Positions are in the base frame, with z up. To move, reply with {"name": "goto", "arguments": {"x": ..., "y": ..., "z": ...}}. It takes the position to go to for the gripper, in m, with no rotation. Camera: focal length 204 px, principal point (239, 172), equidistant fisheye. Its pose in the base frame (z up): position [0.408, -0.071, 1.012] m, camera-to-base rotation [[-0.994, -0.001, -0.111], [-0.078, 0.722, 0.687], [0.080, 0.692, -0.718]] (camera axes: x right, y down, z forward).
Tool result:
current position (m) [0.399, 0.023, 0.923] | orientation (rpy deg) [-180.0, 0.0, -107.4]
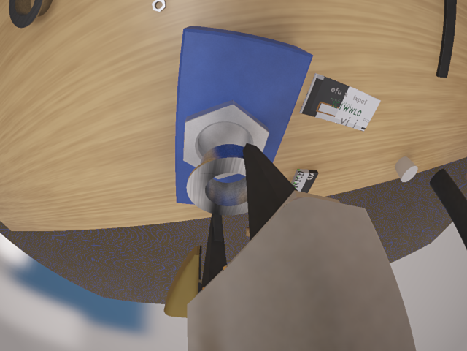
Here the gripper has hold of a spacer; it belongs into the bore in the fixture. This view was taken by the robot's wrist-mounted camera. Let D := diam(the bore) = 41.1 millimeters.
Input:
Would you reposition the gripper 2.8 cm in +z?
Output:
{"name": "goto", "arguments": {"x": 0.399, "y": 0.023, "z": 0.951}}
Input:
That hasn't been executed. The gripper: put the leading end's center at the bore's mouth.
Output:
{"name": "goto", "arguments": {"x": 0.401, "y": 0.023, "z": 0.900}}
